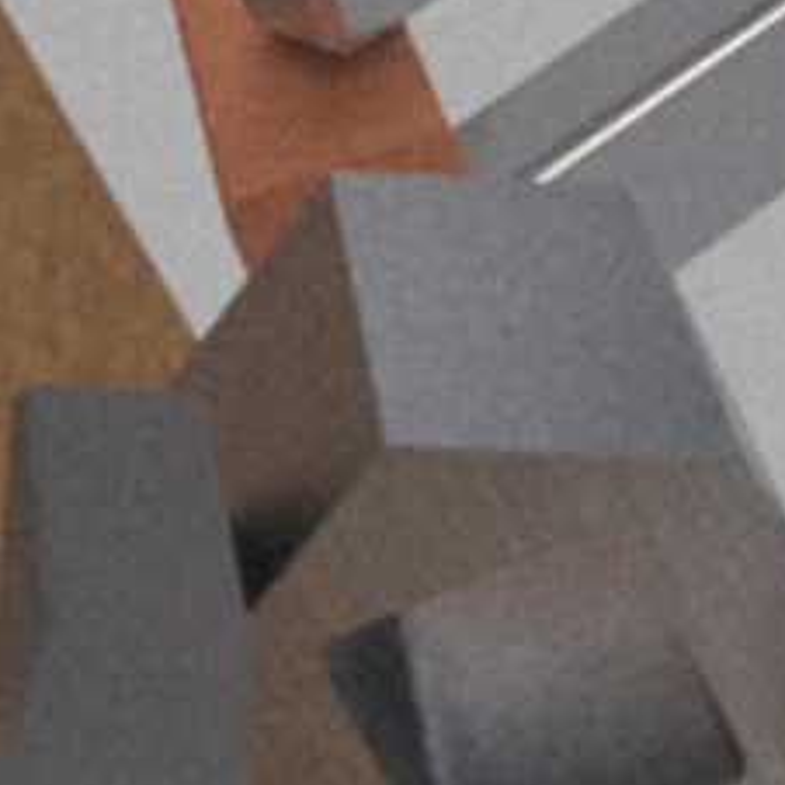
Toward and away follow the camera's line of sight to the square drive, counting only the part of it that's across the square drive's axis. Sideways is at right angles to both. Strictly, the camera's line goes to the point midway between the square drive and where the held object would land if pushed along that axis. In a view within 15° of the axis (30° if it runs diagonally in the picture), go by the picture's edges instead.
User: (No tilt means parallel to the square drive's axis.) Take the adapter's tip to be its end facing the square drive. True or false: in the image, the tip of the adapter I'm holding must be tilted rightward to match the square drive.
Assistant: False
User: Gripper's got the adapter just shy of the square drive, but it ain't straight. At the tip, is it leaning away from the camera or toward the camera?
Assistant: Away
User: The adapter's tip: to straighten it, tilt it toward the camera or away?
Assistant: Toward, by 3°.
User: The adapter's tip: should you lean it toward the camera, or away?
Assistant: toward
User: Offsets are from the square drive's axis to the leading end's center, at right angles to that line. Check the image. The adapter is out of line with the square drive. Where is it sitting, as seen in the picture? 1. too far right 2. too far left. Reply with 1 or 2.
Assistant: 1
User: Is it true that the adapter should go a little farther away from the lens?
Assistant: Yes
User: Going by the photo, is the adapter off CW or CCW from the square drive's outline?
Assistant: It's off 7° CCW.
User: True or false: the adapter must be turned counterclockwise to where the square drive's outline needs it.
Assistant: False
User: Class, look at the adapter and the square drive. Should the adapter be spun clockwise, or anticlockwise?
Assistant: clockwise
